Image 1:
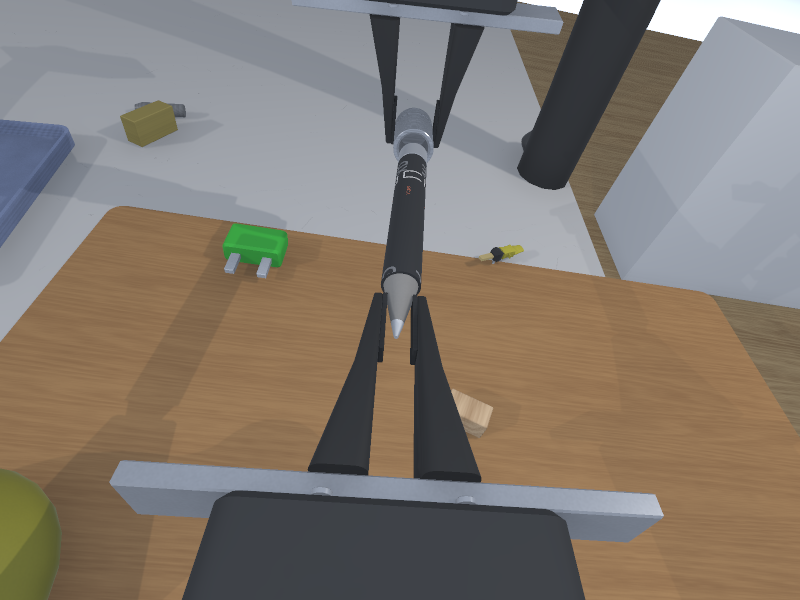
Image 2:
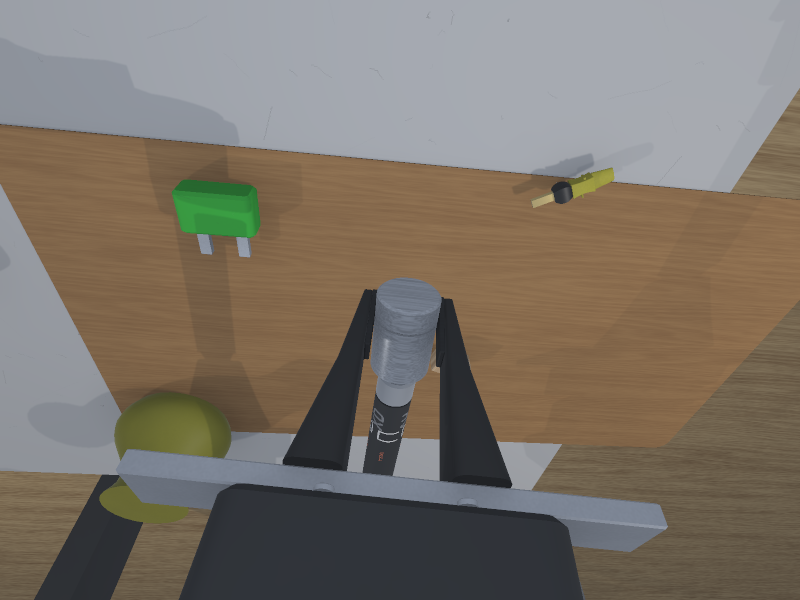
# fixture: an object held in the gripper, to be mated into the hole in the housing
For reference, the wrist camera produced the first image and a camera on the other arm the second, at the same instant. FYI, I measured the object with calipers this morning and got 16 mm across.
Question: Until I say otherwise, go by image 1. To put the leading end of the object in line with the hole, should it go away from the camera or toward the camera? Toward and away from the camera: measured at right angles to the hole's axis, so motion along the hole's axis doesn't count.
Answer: Toward
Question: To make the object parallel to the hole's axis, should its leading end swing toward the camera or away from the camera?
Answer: Away
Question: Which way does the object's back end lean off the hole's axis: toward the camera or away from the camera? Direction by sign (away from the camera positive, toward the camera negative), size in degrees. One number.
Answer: +3
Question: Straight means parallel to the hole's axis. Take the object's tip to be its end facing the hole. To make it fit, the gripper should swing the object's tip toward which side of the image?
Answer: Left
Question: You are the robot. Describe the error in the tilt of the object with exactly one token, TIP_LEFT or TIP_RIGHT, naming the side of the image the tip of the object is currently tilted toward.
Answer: TIP_RIGHT
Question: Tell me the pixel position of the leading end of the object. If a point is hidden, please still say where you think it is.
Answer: x=413, y=155
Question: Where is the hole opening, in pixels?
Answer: x=413, y=149
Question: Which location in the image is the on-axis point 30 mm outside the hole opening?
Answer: x=413, y=173
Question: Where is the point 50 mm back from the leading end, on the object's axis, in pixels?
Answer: x=408, y=204
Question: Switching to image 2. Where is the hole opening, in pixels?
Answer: x=399, y=364
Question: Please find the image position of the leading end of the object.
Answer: x=398, y=372
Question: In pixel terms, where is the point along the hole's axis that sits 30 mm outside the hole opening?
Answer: x=392, y=413
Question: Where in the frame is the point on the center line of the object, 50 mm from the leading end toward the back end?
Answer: x=383, y=442
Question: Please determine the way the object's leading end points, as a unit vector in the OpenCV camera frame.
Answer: [0.14, -0.78, -0.60]
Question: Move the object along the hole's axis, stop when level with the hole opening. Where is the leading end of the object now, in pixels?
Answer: x=399, y=362
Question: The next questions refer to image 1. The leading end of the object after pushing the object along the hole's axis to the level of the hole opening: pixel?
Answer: x=413, y=151
